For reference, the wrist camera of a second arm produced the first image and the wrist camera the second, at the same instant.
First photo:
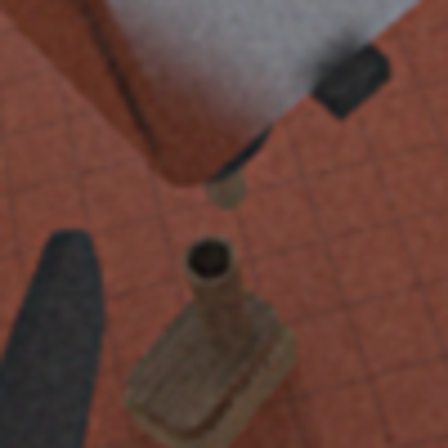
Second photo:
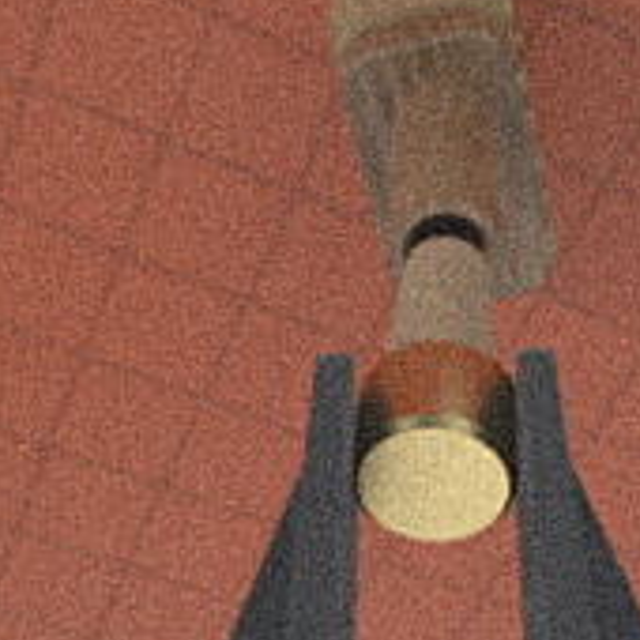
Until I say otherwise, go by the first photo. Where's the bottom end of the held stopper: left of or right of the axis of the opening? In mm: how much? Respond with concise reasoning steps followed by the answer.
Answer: Tip at (228, 193), opening at (209, 259)
Gap along the axis ≈ 23.0 mm
Pushed straight in, it lands at (237, 236)
Its miss has a component of 32.1 px right
Scale that way ≈ 3.68 px/mm
Offset = 32.1 / 3.68 = 8.7 mm
=> Right, 8.7 mm
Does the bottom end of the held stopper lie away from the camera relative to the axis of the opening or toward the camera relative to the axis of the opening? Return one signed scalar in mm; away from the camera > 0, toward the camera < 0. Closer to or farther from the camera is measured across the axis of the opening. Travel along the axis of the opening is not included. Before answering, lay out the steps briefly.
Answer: The first photo: tip at (228, 193), opening at (209, 259)
The second photo: tip at (446, 273), opening at (446, 252)
Let g be the gap along the axis, d the offset away from the first photo's camera, and s the offset to the right in the first photo
s ≈ 8.7 mm
In the first photo it looks 15.0 mm out along the axis: 0.47 g + 0.88 d - 0.03 s = 15.0
In the second photo it looks 2.4 mm out along the axis: 0.49 g - 0.43 d - 0.76 s = 2.4
Solving: g = 22.9 mm, d = 5.1 mm
=> 5.1
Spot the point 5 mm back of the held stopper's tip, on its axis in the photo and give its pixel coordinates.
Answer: (224, 182)
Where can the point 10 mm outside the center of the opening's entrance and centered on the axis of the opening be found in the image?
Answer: (205, 241)
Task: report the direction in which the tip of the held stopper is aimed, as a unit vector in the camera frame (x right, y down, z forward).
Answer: [0.08, 0.44, 0.89]
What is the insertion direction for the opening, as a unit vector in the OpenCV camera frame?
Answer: [0.00, 0.44, 0.90]
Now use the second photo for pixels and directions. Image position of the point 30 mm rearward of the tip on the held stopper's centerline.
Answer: (436, 436)
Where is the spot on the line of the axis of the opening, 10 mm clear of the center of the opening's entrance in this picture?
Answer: (447, 290)
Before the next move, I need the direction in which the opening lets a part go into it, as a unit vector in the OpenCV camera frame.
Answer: [0.02, -0.59, 0.81]
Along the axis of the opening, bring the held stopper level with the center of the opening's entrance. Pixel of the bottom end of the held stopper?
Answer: (443, 185)
